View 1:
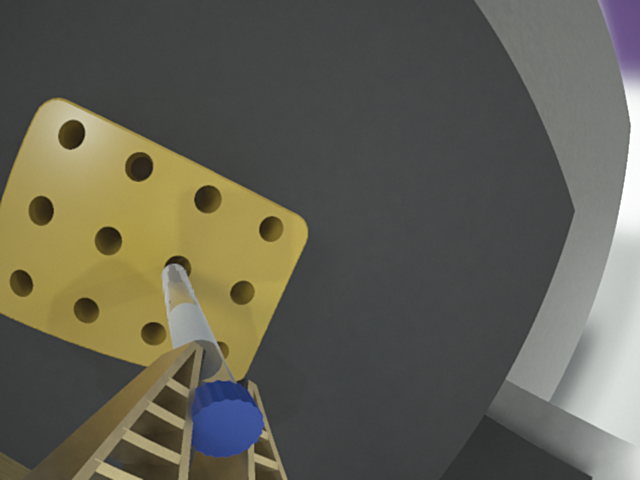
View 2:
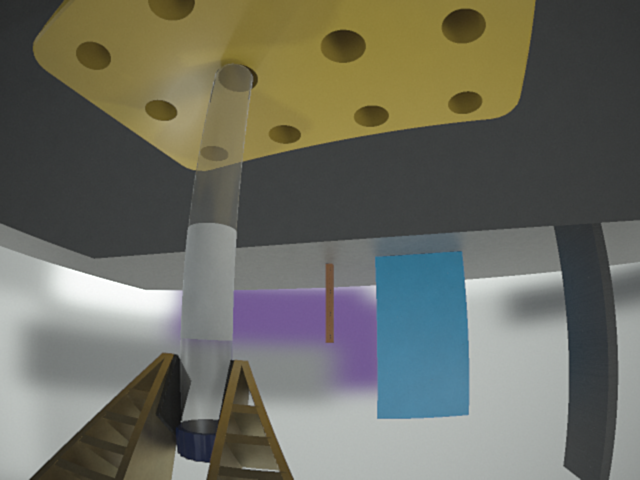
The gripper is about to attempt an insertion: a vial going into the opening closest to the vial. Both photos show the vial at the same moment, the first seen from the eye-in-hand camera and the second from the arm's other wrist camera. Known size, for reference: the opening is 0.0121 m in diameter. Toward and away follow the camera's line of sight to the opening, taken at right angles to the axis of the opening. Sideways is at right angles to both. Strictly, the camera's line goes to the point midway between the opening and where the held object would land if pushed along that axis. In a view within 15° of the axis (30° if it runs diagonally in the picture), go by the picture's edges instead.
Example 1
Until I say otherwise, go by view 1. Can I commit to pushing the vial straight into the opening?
Not yet. Shift the vial 2.5 mm right and 1.8 mm toward the camera. Then push it straight in.
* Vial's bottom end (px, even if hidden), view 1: (173, 276)
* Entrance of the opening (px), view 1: (177, 269)
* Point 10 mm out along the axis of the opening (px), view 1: (180, 276)
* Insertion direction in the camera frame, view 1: [-0.49, -0.21, 0.85]
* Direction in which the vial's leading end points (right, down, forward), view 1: [-0.48, -0.19, 0.85]
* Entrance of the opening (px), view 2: (238, 78)
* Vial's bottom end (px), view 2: (234, 75)
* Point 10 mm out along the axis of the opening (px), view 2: (233, 103)
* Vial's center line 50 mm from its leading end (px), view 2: (211, 243)
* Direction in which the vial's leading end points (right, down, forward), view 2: [-0.02, -0.96, 0.28]
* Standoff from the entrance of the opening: 1.8 mm
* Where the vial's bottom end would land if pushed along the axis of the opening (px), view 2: (235, 71)
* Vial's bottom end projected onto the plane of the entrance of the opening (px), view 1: (173, 274)

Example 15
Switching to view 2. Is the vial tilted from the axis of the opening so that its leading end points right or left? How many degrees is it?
Left, 1 degree

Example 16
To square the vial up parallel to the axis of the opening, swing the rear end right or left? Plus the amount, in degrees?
Left, 1 degree

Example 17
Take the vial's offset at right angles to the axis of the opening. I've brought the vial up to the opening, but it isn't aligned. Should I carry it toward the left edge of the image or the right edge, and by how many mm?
The right edge, 1.3 mm
